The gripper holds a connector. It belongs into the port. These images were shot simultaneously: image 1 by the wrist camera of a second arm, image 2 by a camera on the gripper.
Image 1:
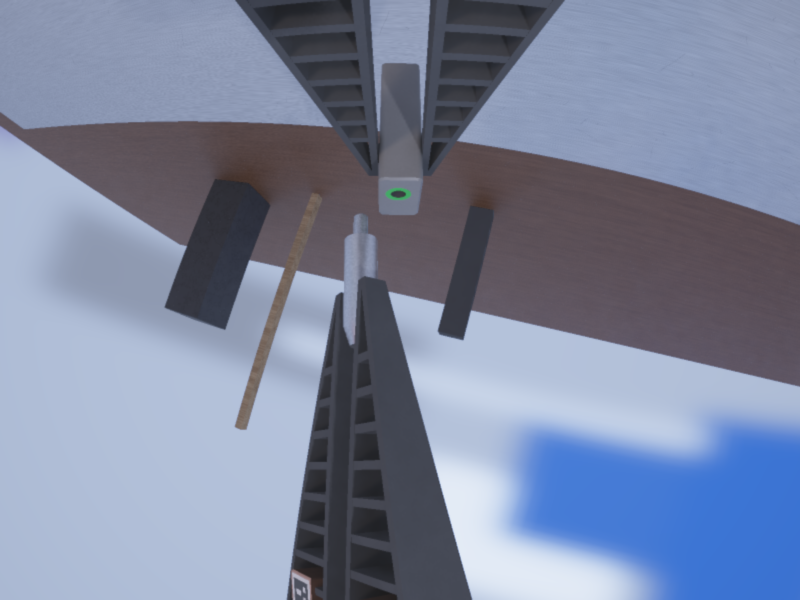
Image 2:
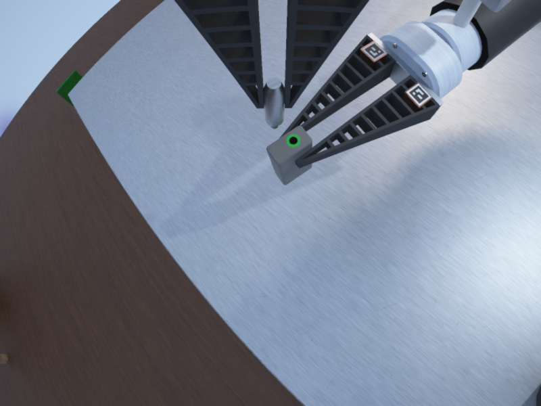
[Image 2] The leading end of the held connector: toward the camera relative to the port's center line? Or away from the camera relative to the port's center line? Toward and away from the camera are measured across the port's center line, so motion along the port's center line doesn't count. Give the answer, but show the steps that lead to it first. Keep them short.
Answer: Image 2: tip at (274, 125), port at (293, 140)
Image 1: tip at (360, 216), port at (398, 194)
Let g be the gap along the axis, d the offset away from image 2's camera, and s the offset to the right in image 2
s ≈ -10.7 mm
In image 2 it looks 12.0 mm out along the axis: 0.39 g + 0.92 d + 0.06 s = 12.0
In image 1 it looks 8.4 mm out along the axis: 0.88 g - 0.21 d - 0.43 s = 8.4
Solving: g = 6.9 mm, d = 10.8 mm
=> away
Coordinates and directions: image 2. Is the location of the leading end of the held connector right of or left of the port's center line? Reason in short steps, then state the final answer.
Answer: Tip at (274, 125), port at (293, 140)
Gap along the axis ≈ 6.9 mm
Pushed straight in, it lands at (275, 129)
Its miss has a component of 15.3 px left
Scale that way ≈ 1.42 px/mm
Offset = 15.3 / 1.42 = 10.8 mm
=> left
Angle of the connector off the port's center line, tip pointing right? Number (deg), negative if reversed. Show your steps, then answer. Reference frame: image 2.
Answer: Tip at (274, 125)
50 mm back along its center line: (274, 84)
If it were straight, that would be at (264, 87)
The difference has a component of 10.1 px right
At about 1.84 px/mm, that's 10.1 / 1.84 = 5.5 mm
Its back end leans asin(5.5 / 50) = 6° that way, so its tip points left
=> -6
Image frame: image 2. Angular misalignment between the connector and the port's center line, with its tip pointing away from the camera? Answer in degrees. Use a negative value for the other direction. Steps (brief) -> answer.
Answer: If it were straight, the connector would be seen about 26° from end-on
It's seen about 27° from end-on
Its back end leans 27 - 26 = 1° away from the camera, so its tip points toward the camera
=> -1
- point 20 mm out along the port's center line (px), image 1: (398, 242)
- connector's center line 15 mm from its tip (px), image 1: (360, 250)
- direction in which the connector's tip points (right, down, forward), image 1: [-0.04, -0.93, 0.36]
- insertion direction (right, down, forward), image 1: [0.00, -0.97, 0.26]
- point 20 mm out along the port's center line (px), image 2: (291, 128)
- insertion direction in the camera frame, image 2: [0.12, 0.19, 0.97]
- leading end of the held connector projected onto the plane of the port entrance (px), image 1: (361, 200)
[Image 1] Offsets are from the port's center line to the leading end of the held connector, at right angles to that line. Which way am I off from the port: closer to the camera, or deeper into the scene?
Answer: Deeper into the scene.
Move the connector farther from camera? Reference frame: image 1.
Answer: No
